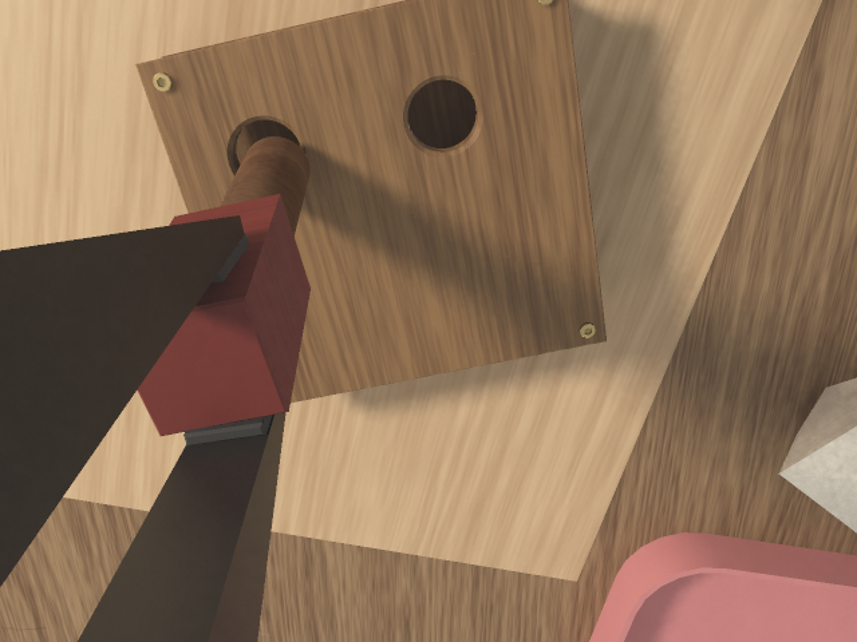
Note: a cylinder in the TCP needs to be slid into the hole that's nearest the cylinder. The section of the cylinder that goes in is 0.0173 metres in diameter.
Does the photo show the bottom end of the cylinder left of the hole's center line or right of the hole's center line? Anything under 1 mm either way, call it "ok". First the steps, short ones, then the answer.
Leading end at x=277, y=168, hole at x=266, y=156
Gap along the axis ≈ 3.5 mm
Pushed straight in, it lands at x=279, y=165
Its miss has a component of 11.5 px right
Scale that way ≈ 3.75 px/mm
Offset = 11.5 / 3.75 = 3.1 mm
Answer: Right

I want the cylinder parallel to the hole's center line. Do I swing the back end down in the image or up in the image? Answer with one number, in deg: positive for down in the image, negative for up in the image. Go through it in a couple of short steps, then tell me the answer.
Leading end at x=277, y=168
50 mm back along its center line: x=246, y=248
If it were straight, that would be at x=239, y=224
The difference has a component of 24.3 px down in the image
At about 4.74 px/mm, that's 24.3 / 4.74 = 5.1 mm
Its back end leans asin(5.1 / 50) = 6° that way, so its leading end points up in the image
Answer: -6

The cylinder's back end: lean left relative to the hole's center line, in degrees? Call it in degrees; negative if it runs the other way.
-1

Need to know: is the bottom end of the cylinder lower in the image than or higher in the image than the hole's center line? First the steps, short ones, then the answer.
Leading end at x=277, y=168, hole at x=266, y=156
Gap along the axis ≈ 3.5 mm
Pushed straight in, it lands at x=279, y=165
Its miss has a component of 9.7 px down in the image
Scale that way ≈ 3.75 px/mm
Offset = 9.7 / 3.75 = 2.6 mm
Answer: Lower
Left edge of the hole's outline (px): x=231, y=156
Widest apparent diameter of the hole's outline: 73 px
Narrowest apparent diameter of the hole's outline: 67 px
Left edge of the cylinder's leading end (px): x=244, y=169
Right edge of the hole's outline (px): x=301, y=156
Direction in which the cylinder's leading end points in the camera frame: [-0.04, -0.51, 0.86]
